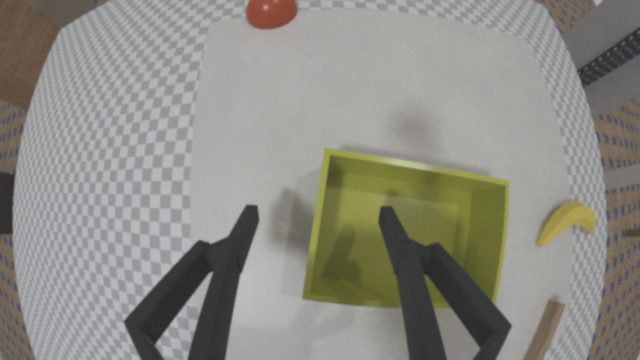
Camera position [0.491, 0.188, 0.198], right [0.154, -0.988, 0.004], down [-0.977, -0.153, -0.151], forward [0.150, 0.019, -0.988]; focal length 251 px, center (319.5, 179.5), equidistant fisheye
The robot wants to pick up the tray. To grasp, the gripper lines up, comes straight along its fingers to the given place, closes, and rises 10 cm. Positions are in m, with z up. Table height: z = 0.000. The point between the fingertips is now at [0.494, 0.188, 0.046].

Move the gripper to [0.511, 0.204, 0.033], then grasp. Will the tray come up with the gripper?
Yes

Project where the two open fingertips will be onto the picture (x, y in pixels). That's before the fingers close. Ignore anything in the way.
[245, 184] and [354, 186]

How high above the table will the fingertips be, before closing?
0.033 m

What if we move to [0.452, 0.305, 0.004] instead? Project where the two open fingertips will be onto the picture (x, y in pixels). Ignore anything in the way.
[145, 234] and [214, 242]
